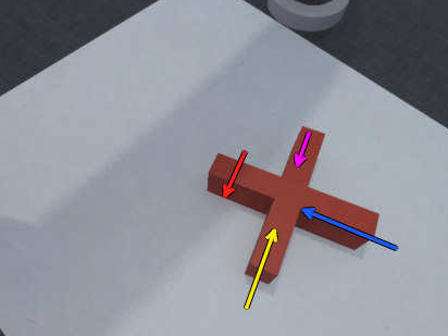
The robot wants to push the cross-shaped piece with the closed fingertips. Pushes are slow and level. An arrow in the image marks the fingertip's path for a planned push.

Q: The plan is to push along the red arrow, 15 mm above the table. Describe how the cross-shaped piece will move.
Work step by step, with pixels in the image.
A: The push goes from (244, 152) to (225, 195).
In the image, it goes mostly down.
The center of mass is at (286, 201).
The push's line passes left of the center of mass.
Pushing down, left of the center of mass, turns it counterclockwise.
Answer: It slides, and turns counterclockwise by about 25° (seen from above).
